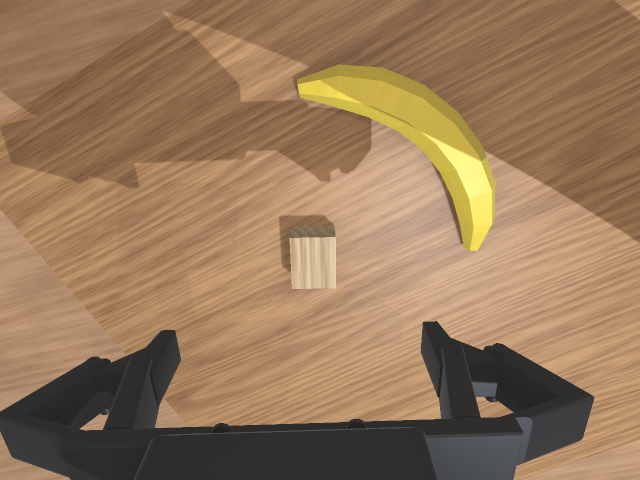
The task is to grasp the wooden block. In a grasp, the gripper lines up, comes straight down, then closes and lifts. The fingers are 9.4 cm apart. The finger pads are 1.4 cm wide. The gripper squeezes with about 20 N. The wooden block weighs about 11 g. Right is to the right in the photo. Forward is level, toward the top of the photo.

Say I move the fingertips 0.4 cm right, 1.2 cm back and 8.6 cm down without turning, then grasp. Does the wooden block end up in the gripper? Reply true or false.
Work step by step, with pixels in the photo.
Open fingertips: (233, 271) and (392, 265)
Their height above the table: 2.3 cm
Way in: clear.
Between the pads: nothing. They close 0.4 cm short of it.
Answer: false
